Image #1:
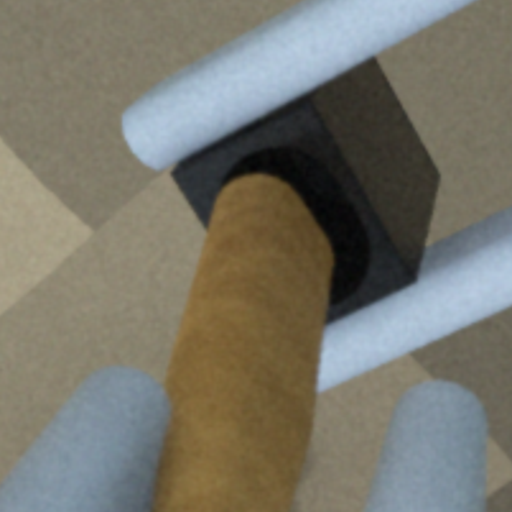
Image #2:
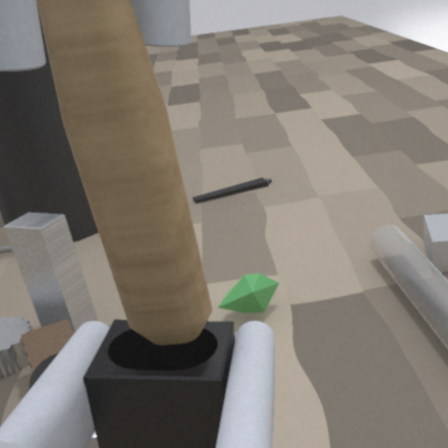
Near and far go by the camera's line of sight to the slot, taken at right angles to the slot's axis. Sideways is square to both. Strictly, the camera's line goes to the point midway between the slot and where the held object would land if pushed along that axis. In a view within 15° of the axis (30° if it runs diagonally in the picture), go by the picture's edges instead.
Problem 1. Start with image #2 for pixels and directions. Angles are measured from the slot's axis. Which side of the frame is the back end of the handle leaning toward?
Left

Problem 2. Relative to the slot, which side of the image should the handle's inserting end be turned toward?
Left

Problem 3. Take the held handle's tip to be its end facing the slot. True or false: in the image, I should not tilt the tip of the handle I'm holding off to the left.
False

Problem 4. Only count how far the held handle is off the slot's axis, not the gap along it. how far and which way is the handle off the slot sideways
2.3 mm right
